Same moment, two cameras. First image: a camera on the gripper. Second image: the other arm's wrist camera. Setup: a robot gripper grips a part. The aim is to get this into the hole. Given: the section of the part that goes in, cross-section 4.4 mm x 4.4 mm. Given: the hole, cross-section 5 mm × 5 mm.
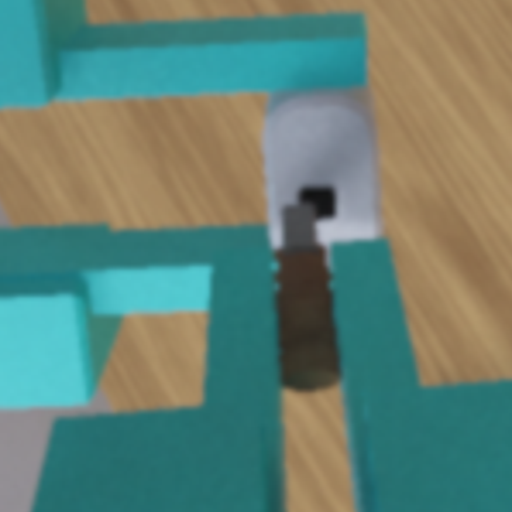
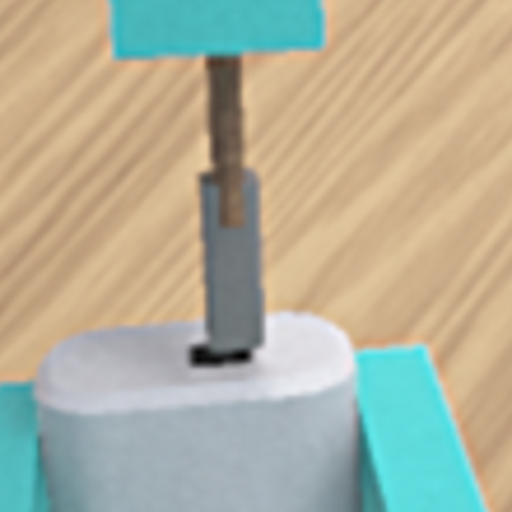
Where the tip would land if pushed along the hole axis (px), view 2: [237, 365]
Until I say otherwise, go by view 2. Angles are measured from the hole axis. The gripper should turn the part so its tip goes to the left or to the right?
So the tip goes to the right.
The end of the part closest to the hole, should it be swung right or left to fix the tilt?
It should be swung right.
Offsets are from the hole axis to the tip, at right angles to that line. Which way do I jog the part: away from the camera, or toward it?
away
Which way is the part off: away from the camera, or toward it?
toward
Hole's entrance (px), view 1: [317, 203]
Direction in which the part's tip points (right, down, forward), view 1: [-0.07, -0.36, 0.93]
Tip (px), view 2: [236, 340]
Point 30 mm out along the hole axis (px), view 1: [315, 306]
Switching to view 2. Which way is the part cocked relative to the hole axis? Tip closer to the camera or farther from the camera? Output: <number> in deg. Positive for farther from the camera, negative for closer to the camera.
-3
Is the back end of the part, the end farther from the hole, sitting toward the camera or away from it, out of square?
Away from it
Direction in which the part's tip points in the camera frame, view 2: [0.04, 0.96, 0.27]
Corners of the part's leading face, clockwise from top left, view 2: [205, 332], [262, 328], [267, 348], [208, 352]
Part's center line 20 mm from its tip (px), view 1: [304, 290]
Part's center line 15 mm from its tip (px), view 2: [227, 146]
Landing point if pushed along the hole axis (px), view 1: [298, 212]
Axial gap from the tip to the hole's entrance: 2.0 mm
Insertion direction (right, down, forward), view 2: [0.07, 0.95, 0.32]
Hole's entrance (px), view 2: [220, 353]
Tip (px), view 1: [298, 218]
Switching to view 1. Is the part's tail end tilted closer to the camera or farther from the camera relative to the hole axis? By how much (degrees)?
1° farther
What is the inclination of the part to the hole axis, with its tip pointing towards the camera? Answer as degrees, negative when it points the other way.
1
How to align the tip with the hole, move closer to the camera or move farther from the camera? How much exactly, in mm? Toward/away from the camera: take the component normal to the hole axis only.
1.4 mm closer
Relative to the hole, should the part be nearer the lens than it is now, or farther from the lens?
Nearer
